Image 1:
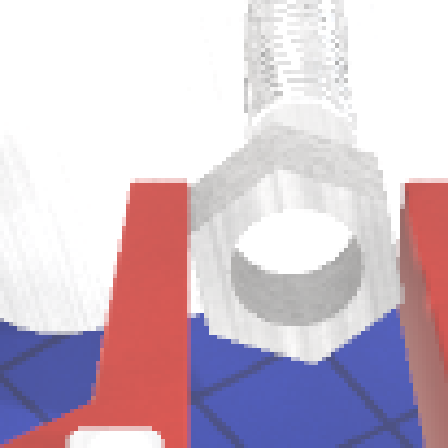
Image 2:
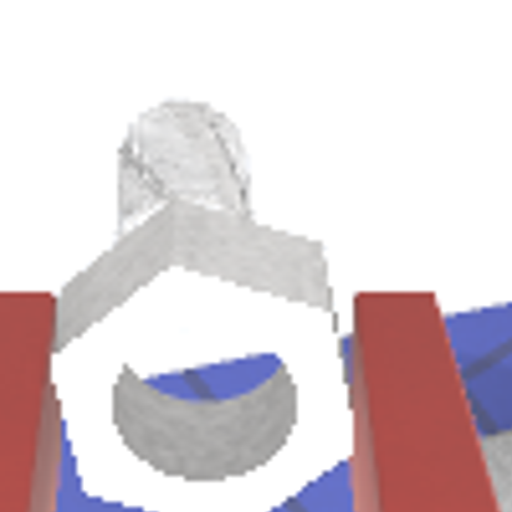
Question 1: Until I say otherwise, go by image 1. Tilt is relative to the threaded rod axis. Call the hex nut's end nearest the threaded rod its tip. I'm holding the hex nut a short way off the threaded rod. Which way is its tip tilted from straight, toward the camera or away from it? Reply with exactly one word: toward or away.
away

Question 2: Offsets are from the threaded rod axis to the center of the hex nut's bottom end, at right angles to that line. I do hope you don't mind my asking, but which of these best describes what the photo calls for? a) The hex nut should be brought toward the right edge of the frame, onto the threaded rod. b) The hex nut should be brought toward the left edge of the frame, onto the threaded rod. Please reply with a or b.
a
